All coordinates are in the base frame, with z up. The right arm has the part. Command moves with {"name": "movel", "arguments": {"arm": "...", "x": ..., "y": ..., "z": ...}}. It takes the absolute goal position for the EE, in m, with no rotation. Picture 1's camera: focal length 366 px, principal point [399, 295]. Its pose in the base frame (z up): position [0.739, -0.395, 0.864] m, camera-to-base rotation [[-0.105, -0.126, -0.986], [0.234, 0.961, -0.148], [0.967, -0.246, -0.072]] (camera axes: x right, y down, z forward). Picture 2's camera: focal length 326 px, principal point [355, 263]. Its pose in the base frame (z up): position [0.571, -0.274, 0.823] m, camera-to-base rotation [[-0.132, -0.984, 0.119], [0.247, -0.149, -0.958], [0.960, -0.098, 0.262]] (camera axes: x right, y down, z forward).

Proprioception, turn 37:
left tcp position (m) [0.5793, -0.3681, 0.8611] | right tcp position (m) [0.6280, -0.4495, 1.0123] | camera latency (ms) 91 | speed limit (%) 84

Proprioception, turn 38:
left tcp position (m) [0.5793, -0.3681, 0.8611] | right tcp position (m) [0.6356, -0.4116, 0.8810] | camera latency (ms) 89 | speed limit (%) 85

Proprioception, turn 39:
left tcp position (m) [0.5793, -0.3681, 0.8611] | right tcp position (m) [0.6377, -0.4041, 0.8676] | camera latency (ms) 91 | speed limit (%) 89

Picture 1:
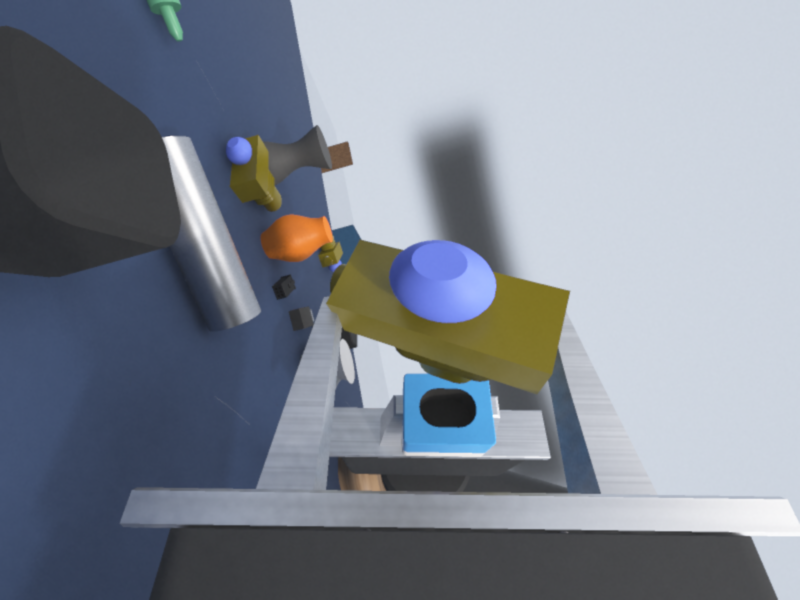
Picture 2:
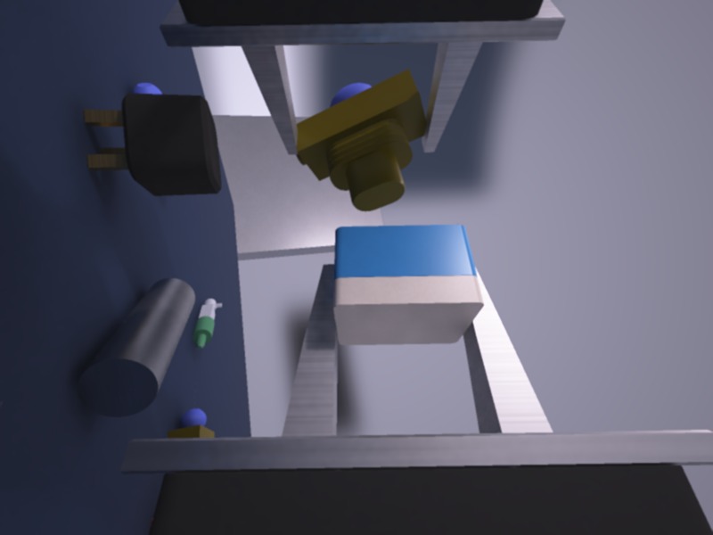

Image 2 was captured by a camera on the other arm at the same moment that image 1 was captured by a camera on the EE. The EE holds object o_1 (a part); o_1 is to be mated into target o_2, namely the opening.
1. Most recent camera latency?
91 ms
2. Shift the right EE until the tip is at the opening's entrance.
{"name": "movel", "arguments": {"arm": "right", "x": 0.6126, "y": -0.3848, "z": 0.8630}}
